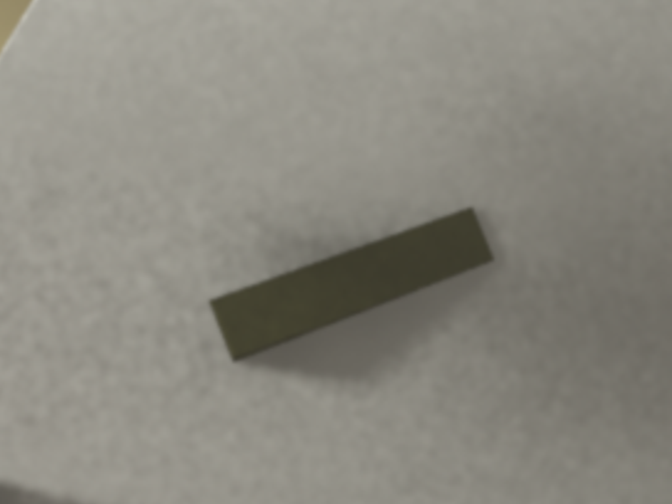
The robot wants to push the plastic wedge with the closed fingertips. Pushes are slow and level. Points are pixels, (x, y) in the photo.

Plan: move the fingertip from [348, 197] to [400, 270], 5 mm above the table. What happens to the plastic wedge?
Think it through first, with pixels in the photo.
In the photo, it goes mostly down.
The center of mass is at [319, 295].
The push's line passes right of the center of mass.
Pushing down, right of the center of mass, turns it clockwise.
Answer: It slides, and turns clockwise by about 20° (seen from above).
